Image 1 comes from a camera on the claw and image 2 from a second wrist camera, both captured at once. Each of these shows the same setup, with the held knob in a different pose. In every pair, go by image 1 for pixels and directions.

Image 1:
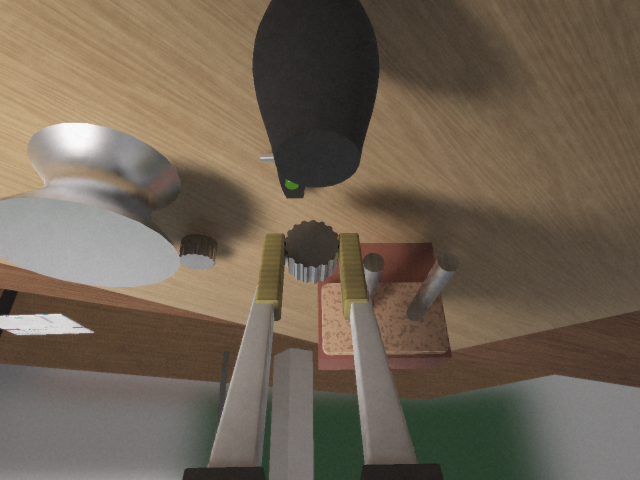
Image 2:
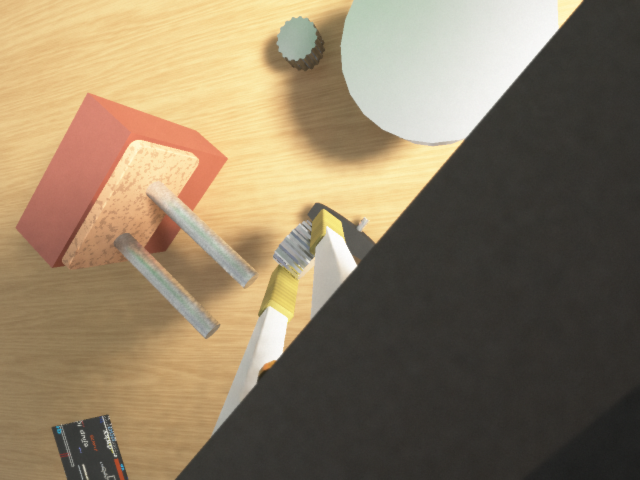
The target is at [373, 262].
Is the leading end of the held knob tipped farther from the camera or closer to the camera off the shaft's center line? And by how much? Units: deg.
2° closer

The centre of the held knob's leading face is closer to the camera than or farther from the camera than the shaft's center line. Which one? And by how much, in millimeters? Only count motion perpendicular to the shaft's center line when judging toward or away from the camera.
4 mm closer

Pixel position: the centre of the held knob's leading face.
[311, 260]

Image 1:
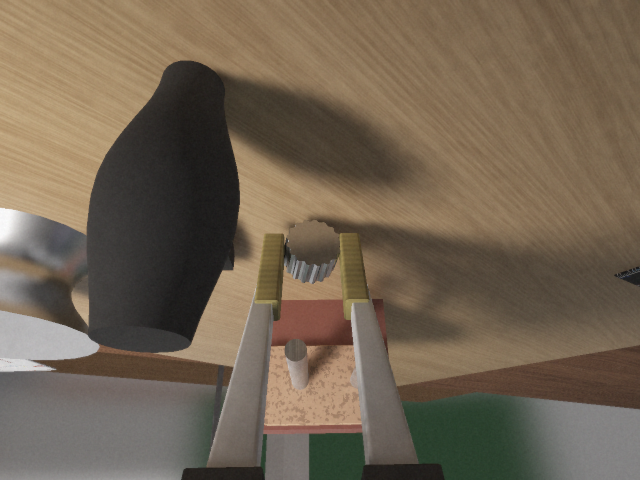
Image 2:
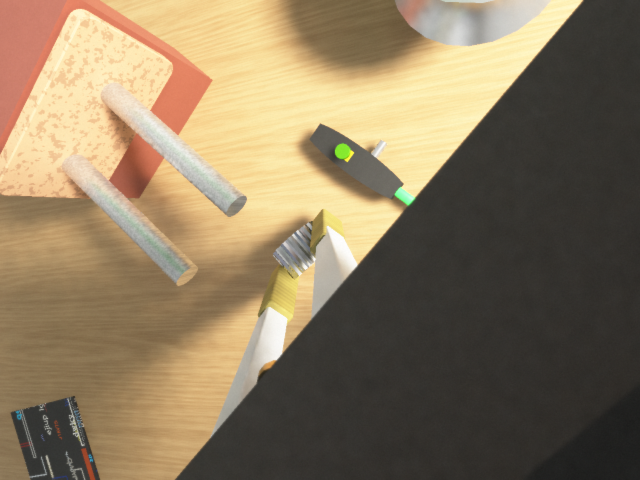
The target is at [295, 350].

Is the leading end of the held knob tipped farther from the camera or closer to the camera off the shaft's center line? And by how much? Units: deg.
5° closer

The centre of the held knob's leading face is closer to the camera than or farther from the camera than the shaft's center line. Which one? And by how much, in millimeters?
31 mm farther

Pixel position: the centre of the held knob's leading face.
[308, 260]

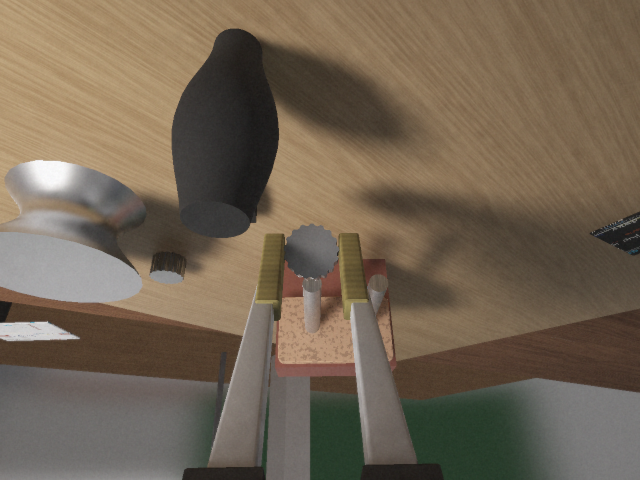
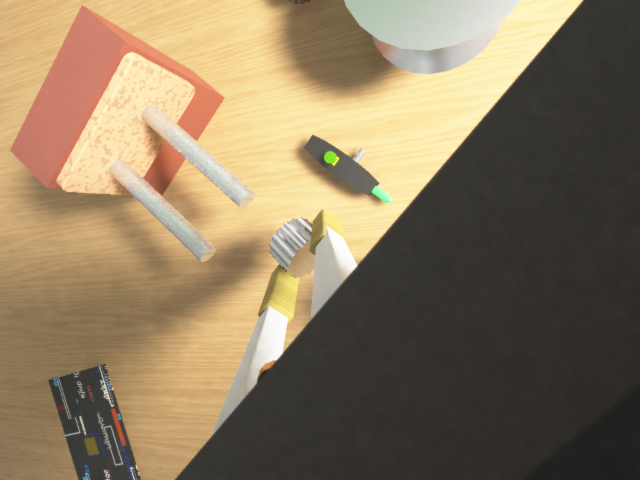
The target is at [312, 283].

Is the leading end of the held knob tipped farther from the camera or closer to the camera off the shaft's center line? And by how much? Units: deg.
20° farther

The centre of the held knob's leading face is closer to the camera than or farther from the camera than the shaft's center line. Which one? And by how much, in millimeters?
2 mm farther

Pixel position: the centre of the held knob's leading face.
[312, 255]

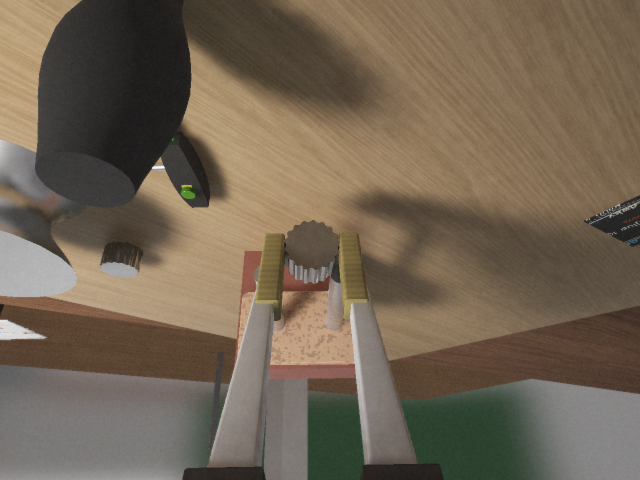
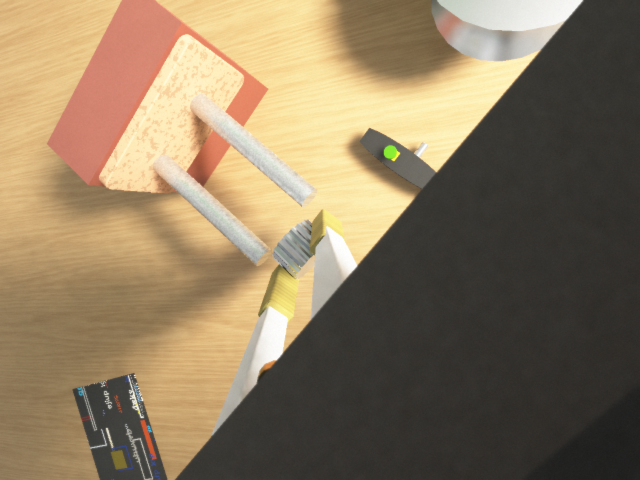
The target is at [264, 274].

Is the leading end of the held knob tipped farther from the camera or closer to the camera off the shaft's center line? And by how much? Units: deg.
2° farther

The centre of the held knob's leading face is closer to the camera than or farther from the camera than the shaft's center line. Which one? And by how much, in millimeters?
2 mm farther

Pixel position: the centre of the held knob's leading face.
[311, 259]

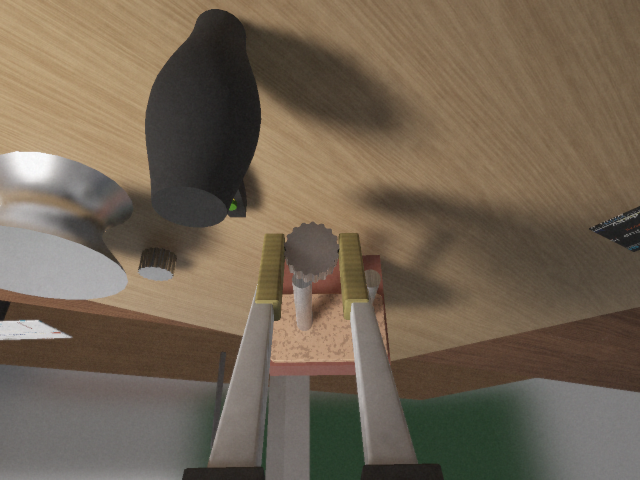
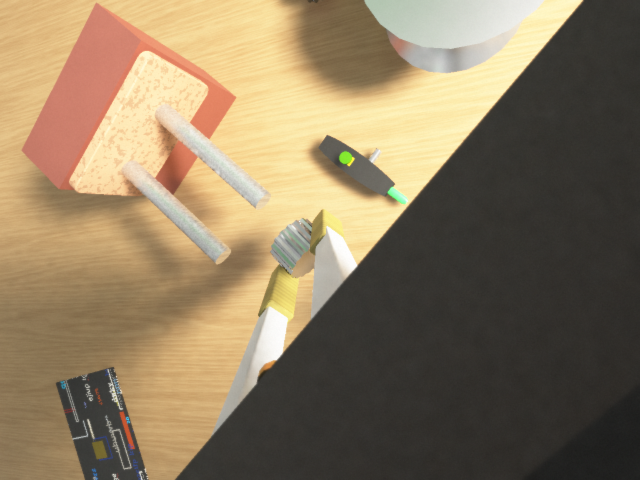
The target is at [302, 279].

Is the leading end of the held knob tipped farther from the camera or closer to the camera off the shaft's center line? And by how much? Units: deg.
12° farther

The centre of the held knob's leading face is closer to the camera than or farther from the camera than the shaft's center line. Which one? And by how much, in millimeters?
1 mm farther

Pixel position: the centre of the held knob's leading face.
[311, 257]
